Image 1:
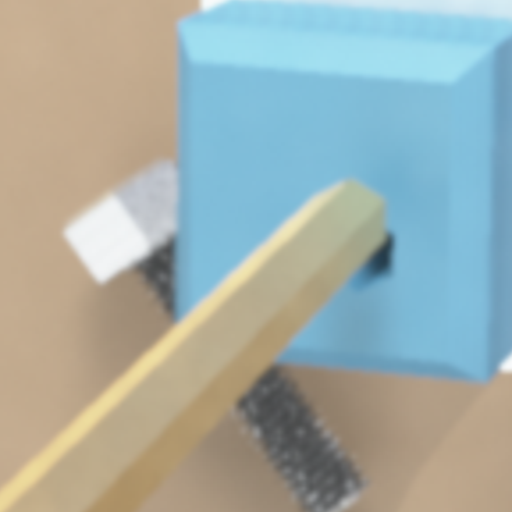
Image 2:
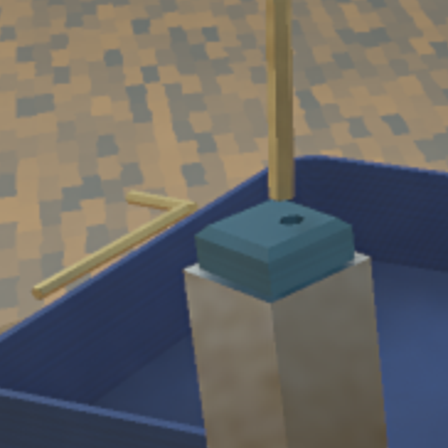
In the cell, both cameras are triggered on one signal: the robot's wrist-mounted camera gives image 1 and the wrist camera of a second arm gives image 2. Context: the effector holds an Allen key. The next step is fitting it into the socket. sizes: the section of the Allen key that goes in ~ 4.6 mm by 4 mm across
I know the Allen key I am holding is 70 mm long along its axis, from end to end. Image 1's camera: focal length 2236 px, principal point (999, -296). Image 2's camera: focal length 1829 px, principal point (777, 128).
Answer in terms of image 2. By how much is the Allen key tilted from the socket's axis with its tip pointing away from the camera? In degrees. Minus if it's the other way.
-4
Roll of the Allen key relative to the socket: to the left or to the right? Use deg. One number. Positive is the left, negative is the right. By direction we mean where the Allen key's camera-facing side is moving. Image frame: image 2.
0
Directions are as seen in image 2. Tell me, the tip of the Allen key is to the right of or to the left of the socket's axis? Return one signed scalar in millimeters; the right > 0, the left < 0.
-1.2
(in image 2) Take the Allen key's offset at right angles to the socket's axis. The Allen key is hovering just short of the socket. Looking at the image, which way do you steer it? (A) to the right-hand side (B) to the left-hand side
A
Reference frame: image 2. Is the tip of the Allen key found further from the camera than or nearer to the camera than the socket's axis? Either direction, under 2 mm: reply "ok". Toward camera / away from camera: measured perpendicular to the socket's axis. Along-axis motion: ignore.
further
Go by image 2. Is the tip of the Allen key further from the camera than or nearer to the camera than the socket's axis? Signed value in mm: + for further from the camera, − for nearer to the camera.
3.2
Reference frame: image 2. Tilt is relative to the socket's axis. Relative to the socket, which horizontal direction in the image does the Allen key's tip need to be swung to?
Right
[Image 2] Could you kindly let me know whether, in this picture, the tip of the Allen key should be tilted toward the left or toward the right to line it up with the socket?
The tip should be tilted toward the right.
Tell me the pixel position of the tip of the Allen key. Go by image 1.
(352, 215)
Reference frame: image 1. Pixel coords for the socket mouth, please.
(358, 251)
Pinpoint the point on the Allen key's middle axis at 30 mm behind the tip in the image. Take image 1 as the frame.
(128, 442)
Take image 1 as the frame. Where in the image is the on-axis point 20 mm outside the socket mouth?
(185, 388)
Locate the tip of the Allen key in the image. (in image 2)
(281, 198)
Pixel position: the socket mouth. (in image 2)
(291, 220)
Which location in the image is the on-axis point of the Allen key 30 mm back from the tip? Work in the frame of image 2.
(279, 38)
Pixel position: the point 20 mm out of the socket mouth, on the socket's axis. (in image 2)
(280, 117)
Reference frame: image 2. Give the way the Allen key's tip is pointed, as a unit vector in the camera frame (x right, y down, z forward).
[-0.06, 0.96, 0.27]
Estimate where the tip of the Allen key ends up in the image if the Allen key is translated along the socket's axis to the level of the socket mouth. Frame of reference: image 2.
(283, 214)
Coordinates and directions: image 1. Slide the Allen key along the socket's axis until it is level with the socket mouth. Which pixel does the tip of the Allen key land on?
(375, 198)
